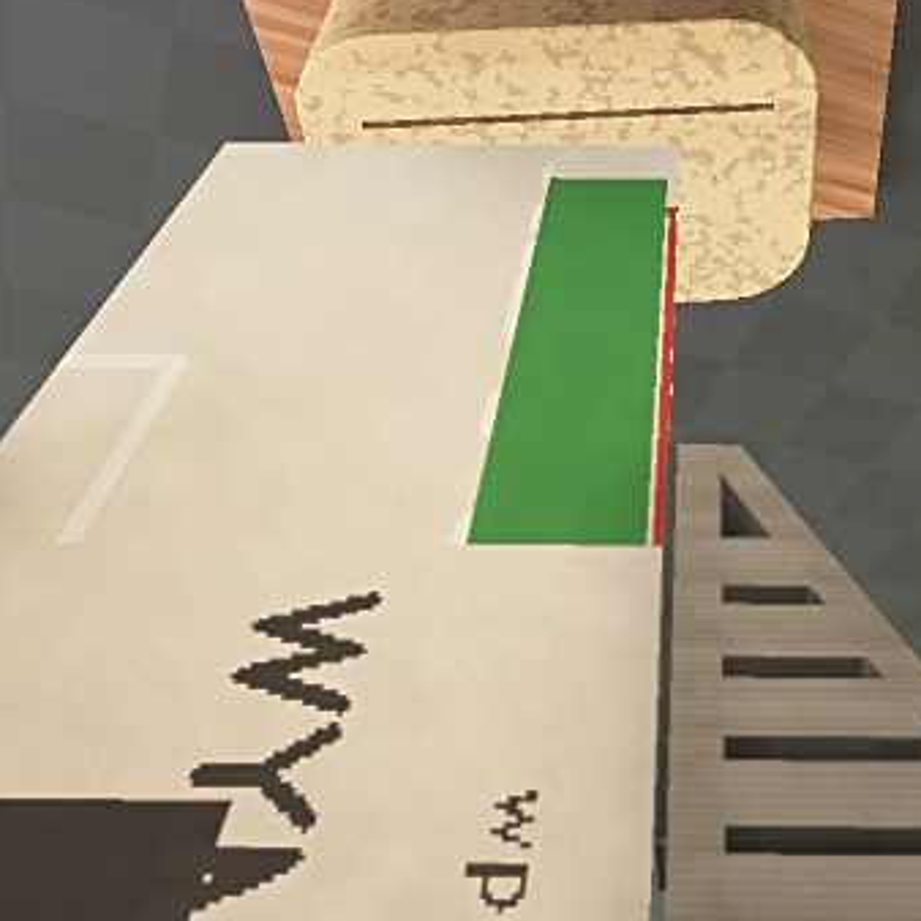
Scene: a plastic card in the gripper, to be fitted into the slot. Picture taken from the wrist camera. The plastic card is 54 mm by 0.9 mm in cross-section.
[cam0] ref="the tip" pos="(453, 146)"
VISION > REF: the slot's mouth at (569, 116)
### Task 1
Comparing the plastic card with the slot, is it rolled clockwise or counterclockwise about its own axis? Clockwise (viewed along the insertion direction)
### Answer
Clockwise
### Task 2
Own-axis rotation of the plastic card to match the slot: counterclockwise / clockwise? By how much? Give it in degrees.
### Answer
1.5 deg counterclockwise
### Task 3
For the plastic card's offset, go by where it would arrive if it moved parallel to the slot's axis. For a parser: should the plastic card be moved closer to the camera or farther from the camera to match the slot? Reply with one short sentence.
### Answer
It should be moved farther from the camera.
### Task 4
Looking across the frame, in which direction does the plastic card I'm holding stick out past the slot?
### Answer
To the left.
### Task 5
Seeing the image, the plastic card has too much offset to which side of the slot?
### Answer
The left
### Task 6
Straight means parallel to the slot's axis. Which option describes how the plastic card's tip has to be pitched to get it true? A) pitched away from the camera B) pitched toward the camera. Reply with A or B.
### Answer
B
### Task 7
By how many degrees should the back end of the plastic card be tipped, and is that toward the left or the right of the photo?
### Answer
4.7°, toward the right.
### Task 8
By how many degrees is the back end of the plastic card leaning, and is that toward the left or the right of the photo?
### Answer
4.7°, toward the left.
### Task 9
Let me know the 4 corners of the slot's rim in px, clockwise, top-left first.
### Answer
(369, 121), (766, 103), (766, 110), (371, 129)
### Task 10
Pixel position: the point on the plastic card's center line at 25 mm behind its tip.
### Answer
(400, 281)
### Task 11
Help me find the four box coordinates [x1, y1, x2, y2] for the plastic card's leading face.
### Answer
[238, 142, 668, 150]
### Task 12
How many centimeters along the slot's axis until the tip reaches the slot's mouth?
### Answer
1.2 cm
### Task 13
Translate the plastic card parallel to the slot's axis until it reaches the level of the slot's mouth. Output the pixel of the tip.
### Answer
(466, 84)
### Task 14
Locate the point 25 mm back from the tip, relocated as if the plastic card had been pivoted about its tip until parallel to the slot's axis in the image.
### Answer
(419, 307)
